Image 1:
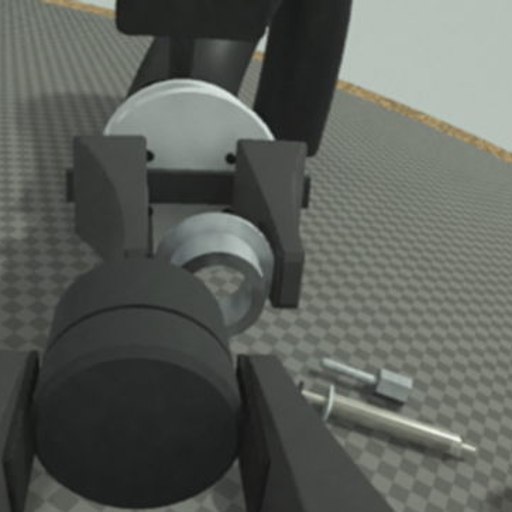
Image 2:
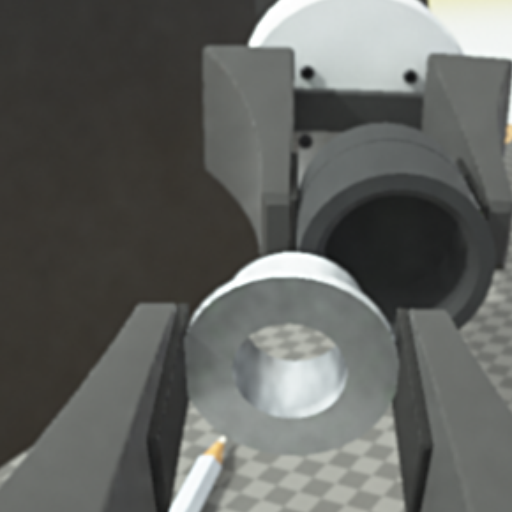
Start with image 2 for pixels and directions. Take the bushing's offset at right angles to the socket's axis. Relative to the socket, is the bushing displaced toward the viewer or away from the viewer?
Toward the viewer
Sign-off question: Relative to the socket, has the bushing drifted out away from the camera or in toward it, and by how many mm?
In toward the camera, 2.7 mm
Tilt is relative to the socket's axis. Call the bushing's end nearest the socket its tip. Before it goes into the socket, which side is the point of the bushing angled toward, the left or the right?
It's angled toward the right.
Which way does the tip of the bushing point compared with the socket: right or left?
Right
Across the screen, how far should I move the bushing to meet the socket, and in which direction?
19.5 mm to the right
